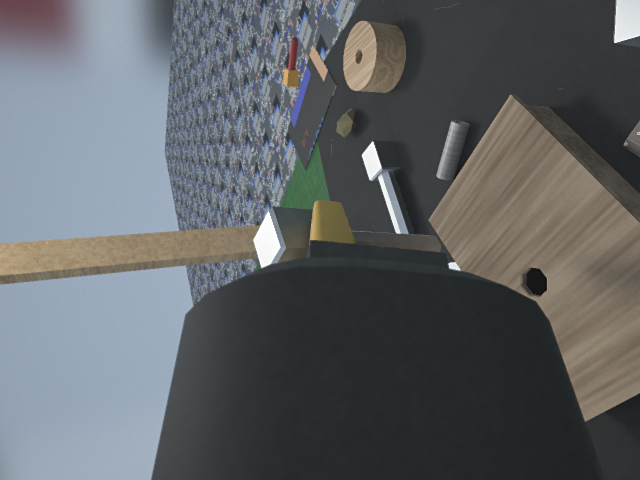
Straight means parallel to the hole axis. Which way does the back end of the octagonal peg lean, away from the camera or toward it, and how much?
Toward the camera, 7 degrees.

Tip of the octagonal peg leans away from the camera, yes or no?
Yes

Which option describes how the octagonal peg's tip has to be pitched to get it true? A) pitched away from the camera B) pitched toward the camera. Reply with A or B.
B

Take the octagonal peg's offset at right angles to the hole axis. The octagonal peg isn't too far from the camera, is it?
Yes, it is.

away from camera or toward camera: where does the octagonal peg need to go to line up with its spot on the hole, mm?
toward camera, 8.2 mm

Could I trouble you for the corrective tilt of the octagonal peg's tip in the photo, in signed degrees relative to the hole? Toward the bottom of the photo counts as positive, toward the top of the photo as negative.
-6°

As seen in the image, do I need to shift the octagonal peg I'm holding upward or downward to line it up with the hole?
downward

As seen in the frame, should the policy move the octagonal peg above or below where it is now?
Below
